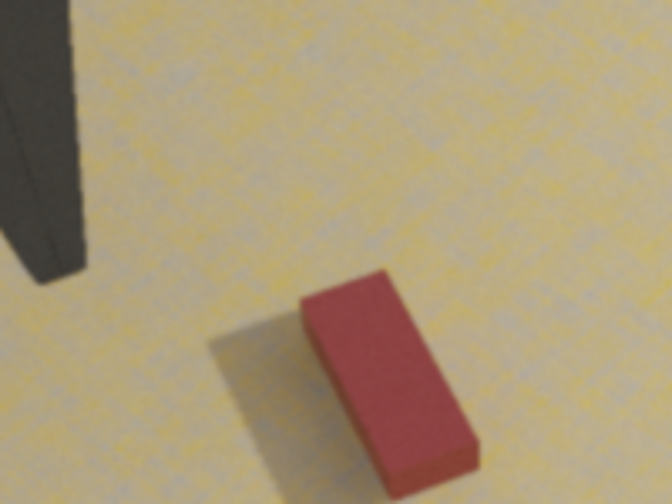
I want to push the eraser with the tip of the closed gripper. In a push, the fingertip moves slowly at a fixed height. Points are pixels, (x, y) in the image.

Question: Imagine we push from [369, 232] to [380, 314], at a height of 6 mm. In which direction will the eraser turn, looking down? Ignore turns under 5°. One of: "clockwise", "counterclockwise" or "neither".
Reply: neither
